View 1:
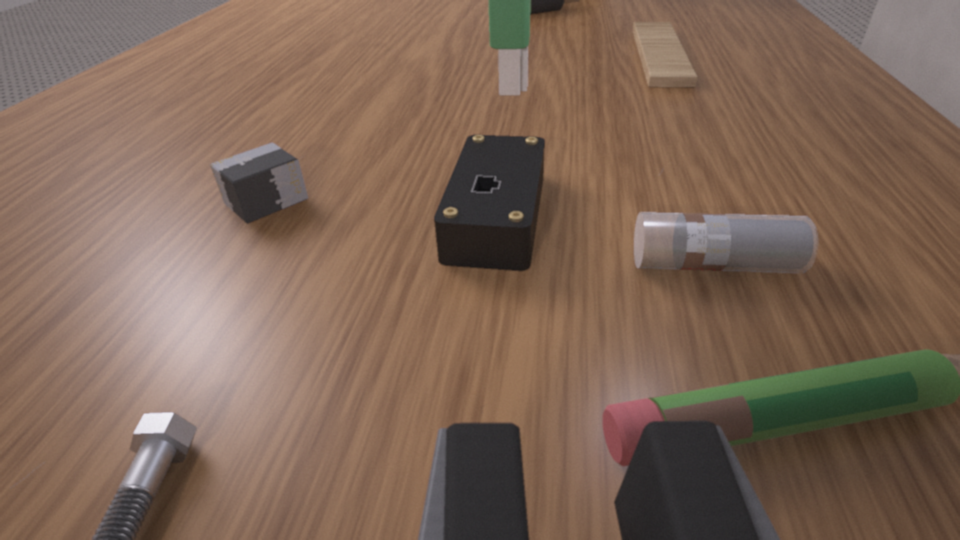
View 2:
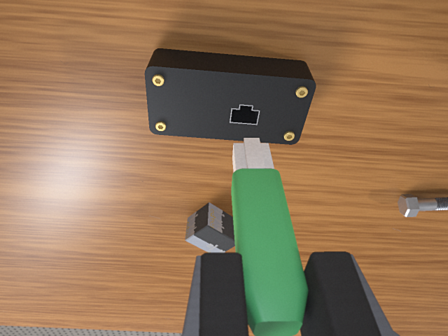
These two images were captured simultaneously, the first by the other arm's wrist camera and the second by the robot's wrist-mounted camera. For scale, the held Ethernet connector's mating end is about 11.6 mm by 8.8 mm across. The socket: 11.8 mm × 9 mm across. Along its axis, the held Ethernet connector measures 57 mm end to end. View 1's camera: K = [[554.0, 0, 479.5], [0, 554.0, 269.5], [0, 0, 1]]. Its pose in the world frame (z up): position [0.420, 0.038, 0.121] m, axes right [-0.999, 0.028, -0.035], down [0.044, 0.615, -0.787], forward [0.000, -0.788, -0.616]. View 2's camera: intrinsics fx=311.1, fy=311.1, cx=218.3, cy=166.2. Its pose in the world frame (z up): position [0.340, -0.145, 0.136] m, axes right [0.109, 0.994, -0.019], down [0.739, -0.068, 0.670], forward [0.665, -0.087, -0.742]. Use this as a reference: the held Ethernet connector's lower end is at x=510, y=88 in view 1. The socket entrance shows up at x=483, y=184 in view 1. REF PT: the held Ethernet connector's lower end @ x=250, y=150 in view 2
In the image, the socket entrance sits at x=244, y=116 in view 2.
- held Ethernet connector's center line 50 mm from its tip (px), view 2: x=272, y=296
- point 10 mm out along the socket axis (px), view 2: x=245, y=129
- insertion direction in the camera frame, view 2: [0.02, -0.67, 0.74]
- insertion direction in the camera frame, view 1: [0.03, 0.79, 0.62]
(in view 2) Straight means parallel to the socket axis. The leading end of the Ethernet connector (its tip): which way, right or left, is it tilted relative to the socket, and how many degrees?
Left, 2°
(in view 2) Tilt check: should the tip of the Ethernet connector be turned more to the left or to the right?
right
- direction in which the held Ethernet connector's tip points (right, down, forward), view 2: [-0.02, -0.67, 0.74]
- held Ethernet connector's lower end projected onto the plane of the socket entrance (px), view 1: x=510, y=184
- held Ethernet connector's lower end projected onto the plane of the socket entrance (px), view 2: x=245, y=96
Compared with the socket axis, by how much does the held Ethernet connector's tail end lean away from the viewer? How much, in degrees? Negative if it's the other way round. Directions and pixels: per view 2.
1
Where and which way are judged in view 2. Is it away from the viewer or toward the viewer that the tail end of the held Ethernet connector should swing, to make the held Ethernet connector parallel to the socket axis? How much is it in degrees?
toward, 1°
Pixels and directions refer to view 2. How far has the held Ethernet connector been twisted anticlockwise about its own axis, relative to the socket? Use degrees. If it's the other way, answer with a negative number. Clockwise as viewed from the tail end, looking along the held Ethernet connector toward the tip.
3
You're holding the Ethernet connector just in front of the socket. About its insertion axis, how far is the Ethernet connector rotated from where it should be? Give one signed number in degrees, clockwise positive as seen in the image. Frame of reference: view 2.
-3°
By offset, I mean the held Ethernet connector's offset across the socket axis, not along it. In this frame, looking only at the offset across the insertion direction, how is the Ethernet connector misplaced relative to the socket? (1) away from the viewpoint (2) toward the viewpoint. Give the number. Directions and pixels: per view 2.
2
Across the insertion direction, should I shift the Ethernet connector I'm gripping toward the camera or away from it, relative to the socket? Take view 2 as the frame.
I should shift it away from the camera.
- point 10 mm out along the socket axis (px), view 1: x=483, y=159
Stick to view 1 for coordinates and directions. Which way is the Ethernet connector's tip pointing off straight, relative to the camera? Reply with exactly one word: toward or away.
away
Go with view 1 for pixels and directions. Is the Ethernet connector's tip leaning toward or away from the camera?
It's leaning away from the camera.
